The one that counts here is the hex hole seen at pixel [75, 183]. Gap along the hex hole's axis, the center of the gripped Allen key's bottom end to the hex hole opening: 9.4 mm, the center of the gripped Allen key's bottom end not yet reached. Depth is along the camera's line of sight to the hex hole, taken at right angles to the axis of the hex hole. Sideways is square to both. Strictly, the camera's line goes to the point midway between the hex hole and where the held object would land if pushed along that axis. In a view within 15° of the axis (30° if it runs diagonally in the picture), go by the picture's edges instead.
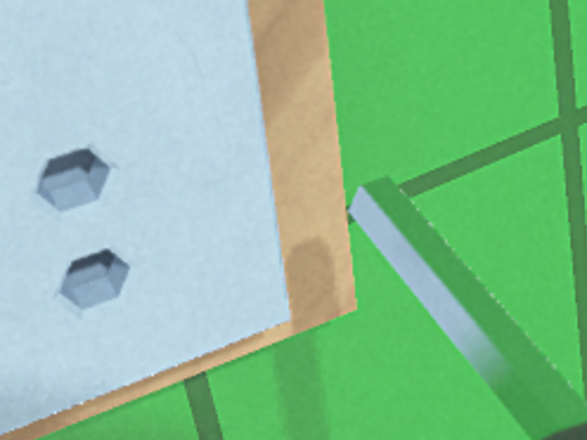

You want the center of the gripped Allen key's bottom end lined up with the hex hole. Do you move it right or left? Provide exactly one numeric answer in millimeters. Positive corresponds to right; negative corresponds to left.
-16.8

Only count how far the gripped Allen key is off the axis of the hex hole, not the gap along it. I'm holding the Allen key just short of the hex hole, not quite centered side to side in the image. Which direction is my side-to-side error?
Rightward.

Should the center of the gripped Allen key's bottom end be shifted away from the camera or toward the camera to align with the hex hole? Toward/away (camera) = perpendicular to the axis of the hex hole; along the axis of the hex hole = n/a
toward

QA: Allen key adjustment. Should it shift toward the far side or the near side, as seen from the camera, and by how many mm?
Near side, 10.8 mm

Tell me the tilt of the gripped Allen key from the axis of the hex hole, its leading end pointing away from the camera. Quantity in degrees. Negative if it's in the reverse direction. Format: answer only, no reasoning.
-1

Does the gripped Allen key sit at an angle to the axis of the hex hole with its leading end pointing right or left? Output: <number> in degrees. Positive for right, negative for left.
+1
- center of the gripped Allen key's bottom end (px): (374, 199)
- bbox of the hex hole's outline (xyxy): [39, 152, 111, 214]
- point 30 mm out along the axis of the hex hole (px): (218, 425)
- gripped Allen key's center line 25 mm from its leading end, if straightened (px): (540, 385)
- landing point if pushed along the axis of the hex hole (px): (325, 144)
